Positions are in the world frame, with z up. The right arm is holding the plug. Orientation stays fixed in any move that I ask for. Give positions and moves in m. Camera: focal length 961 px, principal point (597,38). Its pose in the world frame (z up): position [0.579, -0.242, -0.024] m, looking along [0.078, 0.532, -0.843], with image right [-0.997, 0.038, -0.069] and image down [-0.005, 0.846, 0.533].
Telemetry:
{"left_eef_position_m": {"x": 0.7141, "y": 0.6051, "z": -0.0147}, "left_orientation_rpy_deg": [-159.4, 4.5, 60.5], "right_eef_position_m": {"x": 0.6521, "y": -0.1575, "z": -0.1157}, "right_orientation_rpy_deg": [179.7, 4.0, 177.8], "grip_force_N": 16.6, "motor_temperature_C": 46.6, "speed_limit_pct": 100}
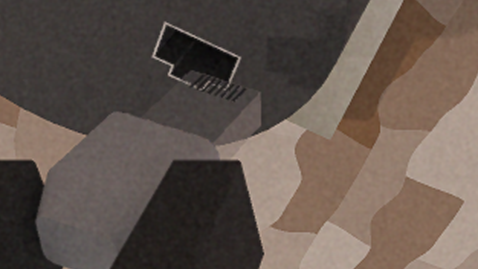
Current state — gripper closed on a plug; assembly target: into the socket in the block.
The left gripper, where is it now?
{"x": 0.7141, "y": 0.6051, "z": -0.0147}
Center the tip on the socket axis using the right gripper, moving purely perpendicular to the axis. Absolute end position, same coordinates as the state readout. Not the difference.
{"x": 0.6611, "y": -0.1582, "z": -0.1157}
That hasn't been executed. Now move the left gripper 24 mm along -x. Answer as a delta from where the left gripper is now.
{"x": -0.0240, "y": 0.0000, "z": 0.0000}
